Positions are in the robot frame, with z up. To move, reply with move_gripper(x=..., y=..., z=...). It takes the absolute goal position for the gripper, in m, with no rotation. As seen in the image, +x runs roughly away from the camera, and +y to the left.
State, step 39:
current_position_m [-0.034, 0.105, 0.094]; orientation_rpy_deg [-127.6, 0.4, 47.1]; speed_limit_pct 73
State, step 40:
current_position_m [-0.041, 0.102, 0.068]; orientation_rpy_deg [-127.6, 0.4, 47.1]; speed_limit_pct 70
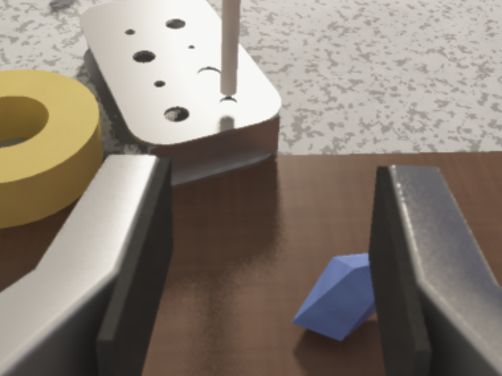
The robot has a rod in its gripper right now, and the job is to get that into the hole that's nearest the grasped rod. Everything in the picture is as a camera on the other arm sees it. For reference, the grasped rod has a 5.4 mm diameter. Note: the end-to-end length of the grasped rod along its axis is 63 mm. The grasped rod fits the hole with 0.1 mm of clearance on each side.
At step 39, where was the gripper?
[-0.034, 0.105, 0.094]
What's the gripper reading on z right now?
0.068
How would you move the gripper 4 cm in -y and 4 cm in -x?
move_gripper(x=-0.081, y=0.062, z=0.068)
